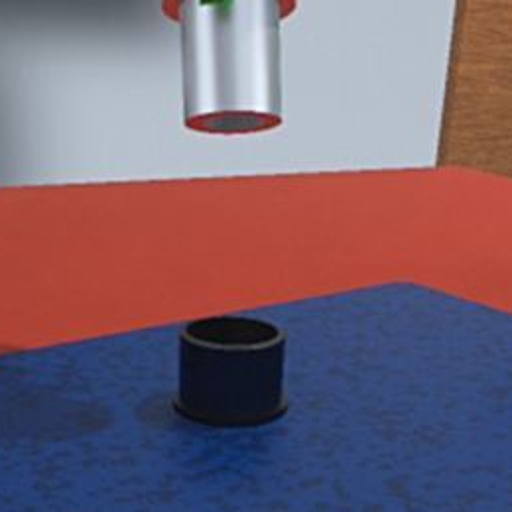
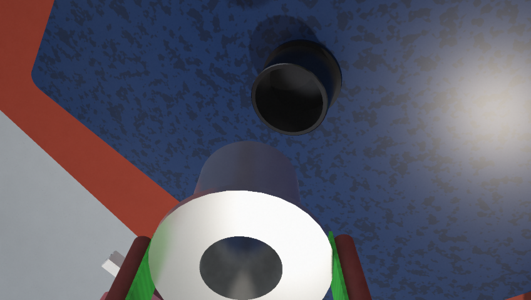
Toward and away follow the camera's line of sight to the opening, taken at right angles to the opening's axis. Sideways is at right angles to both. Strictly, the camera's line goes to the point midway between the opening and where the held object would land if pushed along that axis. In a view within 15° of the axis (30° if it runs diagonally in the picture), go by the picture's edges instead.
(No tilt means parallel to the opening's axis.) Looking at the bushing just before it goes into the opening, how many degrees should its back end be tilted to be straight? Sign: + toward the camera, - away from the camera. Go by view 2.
-15.3°
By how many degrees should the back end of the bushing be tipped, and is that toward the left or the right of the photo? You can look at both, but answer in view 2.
12.1°, toward the left.
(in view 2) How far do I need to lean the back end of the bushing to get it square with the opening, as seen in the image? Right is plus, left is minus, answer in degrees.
-12.1°
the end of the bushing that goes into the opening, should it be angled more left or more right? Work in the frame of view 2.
right
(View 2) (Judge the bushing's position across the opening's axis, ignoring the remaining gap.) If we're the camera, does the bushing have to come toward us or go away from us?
away from us
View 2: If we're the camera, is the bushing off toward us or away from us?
toward us
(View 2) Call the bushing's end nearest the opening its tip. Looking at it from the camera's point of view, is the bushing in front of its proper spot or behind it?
front
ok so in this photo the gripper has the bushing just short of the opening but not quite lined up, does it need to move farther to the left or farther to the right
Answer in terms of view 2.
farther to the left
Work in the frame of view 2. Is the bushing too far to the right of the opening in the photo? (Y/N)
Y
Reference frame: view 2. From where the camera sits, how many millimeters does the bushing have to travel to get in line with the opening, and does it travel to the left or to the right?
2.8 mm, to the left
